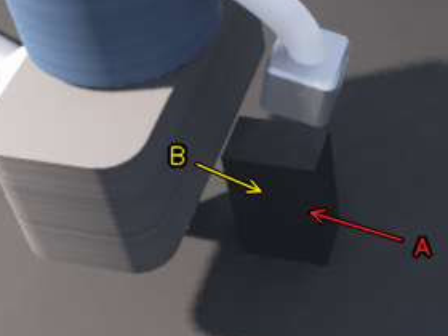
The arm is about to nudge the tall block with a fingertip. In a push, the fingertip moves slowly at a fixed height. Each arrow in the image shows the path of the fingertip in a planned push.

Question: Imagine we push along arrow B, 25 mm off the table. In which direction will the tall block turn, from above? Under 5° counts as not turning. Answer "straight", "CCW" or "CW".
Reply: straight
